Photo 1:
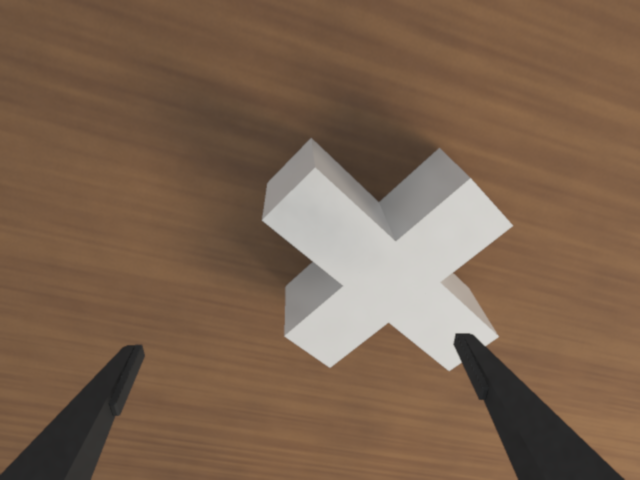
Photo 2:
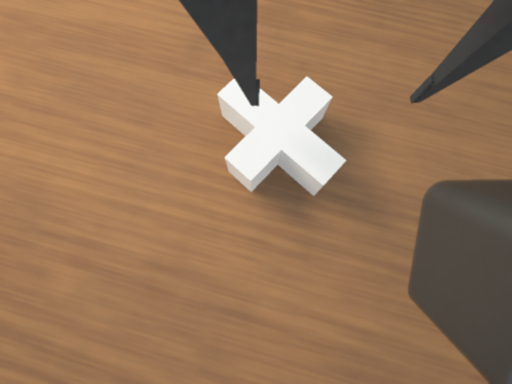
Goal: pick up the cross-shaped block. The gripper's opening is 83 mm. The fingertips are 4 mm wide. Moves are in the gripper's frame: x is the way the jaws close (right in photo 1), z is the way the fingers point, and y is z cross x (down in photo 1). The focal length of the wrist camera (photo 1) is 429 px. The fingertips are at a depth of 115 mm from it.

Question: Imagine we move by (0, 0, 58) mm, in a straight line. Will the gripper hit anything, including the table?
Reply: Yes.
